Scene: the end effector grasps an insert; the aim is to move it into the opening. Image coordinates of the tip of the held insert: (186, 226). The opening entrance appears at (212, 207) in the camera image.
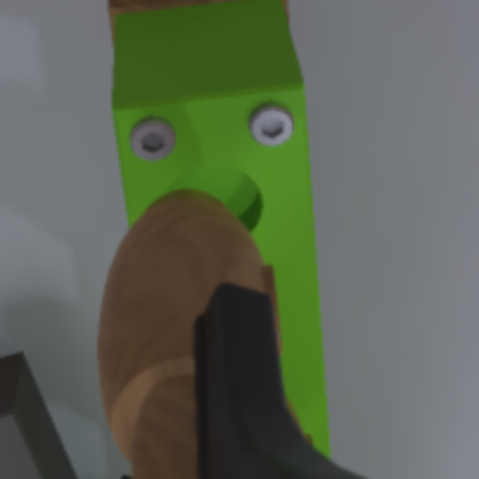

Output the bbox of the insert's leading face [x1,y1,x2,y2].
[141, 188, 230, 264]
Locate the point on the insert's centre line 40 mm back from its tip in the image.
(191, 436)
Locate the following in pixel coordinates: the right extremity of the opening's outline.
(262, 202)
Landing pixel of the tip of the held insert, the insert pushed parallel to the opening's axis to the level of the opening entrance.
(184, 196)
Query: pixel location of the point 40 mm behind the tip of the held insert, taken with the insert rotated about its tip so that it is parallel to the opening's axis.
(198, 442)
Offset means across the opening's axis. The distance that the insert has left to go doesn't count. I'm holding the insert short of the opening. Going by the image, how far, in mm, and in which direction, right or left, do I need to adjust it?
4.1 mm, right
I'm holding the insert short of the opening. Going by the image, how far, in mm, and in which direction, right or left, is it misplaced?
4.1 mm, left
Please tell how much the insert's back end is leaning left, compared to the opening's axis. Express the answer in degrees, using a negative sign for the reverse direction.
+1.1
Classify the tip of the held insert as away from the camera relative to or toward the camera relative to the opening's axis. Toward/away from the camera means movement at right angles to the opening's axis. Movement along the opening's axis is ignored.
Toward
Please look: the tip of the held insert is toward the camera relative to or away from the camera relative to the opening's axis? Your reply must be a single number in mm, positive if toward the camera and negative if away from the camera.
+2.6
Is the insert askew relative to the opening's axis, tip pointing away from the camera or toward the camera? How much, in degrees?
Away, 1.3°
